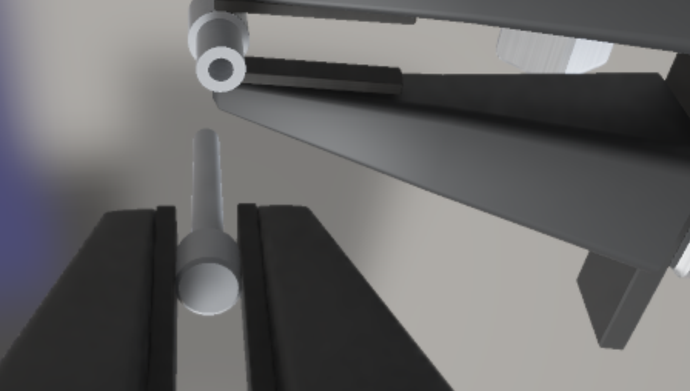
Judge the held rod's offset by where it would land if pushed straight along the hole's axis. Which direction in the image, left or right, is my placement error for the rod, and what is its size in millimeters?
Left, 3.2 mm

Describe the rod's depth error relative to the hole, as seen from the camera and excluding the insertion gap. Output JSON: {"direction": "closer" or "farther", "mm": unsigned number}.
{"direction": "farther", "mm": 2.4}

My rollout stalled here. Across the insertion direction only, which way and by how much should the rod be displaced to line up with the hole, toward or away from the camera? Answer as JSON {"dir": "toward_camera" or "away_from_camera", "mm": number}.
{"dir": "toward_camera", "mm": 2.4}

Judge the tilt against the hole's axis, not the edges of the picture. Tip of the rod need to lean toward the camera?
Yes

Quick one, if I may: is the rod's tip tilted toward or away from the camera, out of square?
Away

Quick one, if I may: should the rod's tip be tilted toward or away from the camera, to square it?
Toward
